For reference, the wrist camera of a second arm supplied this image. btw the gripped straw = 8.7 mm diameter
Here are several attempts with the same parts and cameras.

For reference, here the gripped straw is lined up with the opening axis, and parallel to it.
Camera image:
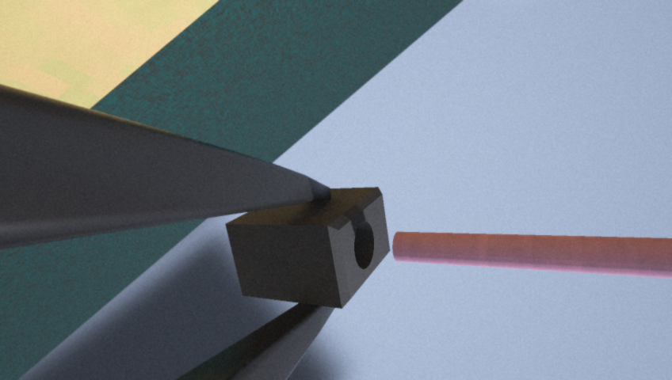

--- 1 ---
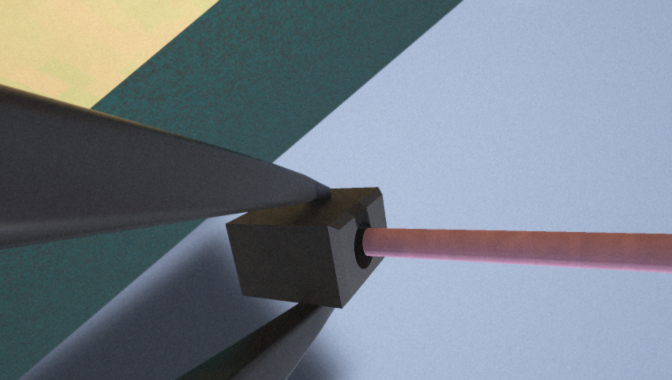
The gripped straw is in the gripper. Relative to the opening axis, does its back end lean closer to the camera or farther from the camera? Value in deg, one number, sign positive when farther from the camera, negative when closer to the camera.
0
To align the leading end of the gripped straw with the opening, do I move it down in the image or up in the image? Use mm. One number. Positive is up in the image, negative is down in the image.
-1
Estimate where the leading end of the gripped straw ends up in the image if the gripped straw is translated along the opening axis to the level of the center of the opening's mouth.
(367, 241)
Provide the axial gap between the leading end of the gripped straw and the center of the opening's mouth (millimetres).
0 mm

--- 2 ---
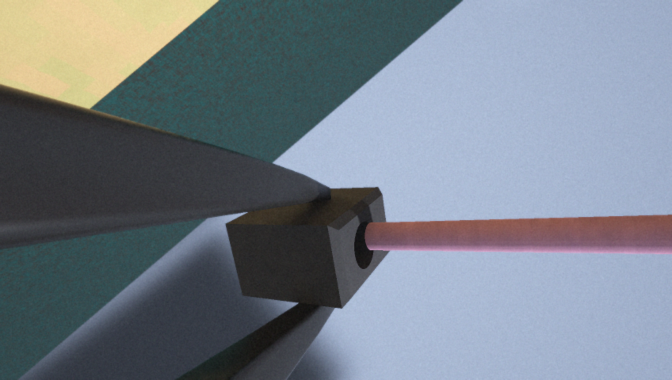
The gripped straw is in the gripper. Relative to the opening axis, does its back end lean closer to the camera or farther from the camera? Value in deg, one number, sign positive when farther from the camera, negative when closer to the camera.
-2
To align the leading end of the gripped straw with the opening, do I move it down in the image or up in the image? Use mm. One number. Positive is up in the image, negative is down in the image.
-3
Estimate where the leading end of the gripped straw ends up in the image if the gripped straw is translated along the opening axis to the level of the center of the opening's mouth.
(370, 236)
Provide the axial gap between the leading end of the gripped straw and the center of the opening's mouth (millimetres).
0 mm

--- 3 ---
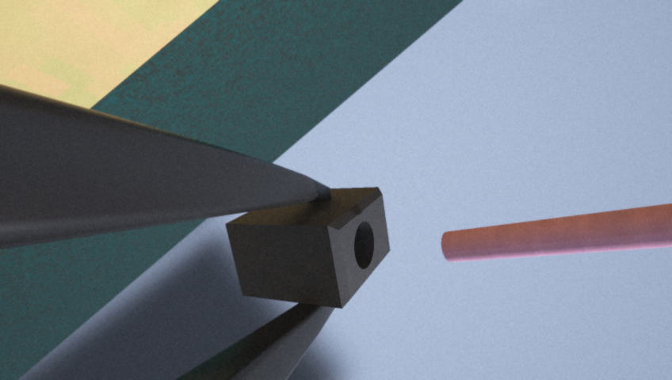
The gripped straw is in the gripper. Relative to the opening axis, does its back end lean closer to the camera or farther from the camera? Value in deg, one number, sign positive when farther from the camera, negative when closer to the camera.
-14
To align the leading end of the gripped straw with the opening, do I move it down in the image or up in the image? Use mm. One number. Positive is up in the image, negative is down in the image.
-1
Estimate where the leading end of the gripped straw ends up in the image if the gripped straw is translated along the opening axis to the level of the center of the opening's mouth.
(369, 243)
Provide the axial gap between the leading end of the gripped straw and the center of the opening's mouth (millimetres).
25 mm

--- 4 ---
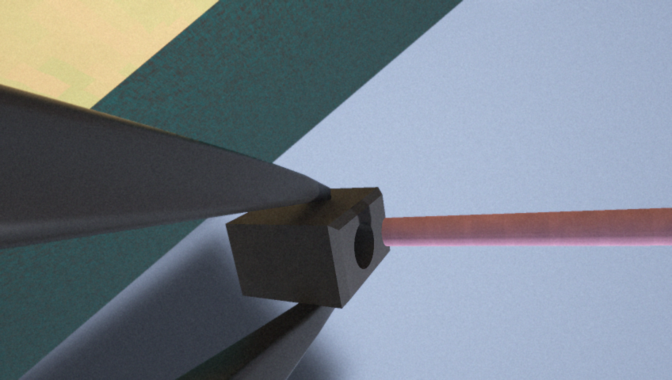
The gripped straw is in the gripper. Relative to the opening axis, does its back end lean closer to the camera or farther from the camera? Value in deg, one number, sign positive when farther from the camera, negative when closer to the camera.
2
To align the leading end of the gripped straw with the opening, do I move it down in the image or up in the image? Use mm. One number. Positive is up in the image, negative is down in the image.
-4
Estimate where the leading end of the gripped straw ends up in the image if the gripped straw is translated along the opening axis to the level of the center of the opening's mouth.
(368, 231)
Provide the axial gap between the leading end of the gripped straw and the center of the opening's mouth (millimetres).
6 mm

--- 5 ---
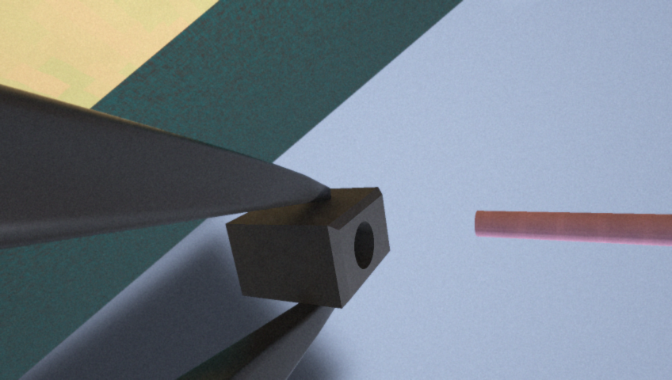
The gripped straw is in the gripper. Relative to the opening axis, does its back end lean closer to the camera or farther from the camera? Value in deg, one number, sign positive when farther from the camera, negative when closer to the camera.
-2
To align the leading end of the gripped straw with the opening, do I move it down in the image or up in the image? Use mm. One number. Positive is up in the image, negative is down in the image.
-8
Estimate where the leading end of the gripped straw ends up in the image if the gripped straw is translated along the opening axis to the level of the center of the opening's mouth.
(396, 222)
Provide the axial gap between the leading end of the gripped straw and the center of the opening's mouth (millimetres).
28 mm

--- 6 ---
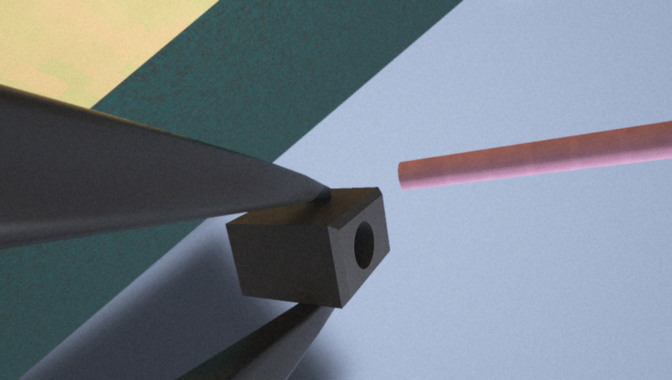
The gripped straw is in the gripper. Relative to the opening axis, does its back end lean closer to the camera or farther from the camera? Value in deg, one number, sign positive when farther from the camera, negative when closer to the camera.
3
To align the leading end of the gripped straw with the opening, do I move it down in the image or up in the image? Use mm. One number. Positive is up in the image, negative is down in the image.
-21
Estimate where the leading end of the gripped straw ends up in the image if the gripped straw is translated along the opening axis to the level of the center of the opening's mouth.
(369, 177)
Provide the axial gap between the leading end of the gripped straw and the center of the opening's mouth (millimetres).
11 mm
